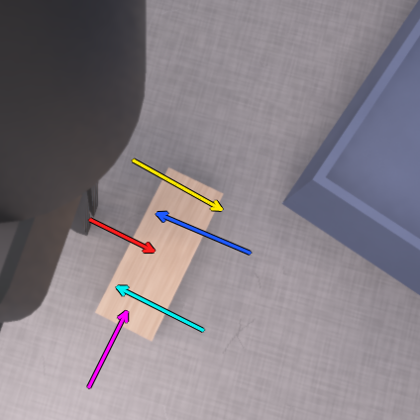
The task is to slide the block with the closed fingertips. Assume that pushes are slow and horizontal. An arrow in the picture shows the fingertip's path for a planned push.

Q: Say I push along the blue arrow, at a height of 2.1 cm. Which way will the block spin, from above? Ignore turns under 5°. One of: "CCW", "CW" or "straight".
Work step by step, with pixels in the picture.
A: The push goes from (249, 252) to (157, 213).
In the picture, it goes mostly left.
The center of mass is at (159, 255).
The push's line passes above the center of mass.
Pushing left, above the center of mass, turns it counterclockwise.
Answer: CCW
